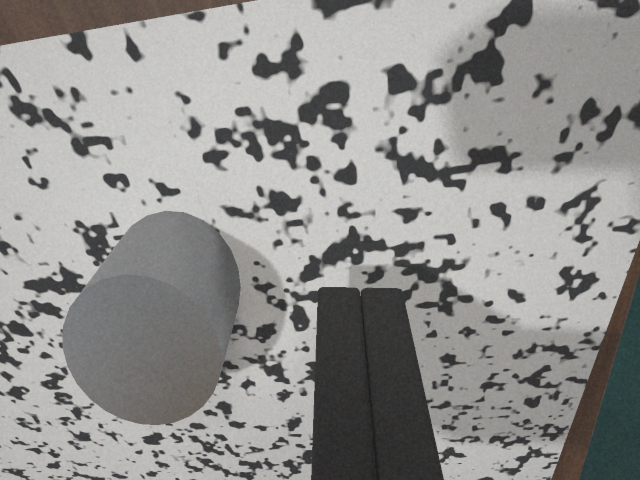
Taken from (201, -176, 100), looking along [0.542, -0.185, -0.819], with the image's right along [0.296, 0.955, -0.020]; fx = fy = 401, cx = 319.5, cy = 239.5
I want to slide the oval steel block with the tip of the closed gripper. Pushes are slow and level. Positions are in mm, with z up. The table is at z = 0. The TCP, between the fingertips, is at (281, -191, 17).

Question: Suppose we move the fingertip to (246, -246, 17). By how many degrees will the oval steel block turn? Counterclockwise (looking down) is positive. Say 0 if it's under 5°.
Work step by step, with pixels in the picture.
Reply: The push goes from (358, 304) to (123, 254).
In the picture, it goes mostly left.
The center of mass is at (161, 323). Projected to the push's height, it's at (158, 328).
The push's line passes above the center of mass.
Pushing left, above the center of mass, turns it counterclockwise.
Answer: 45

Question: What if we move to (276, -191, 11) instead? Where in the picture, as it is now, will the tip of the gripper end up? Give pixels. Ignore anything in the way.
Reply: (352, 277)
